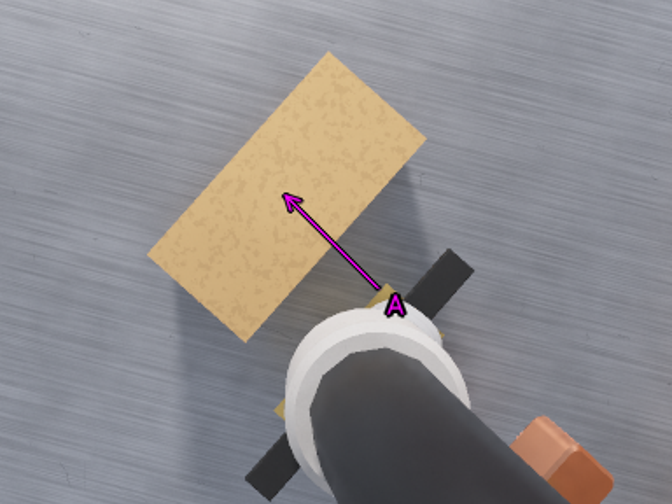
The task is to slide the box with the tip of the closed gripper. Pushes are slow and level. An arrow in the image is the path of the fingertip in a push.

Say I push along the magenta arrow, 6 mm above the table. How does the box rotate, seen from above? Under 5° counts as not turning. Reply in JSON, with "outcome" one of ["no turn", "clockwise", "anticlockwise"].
{"outcome": "no turn"}
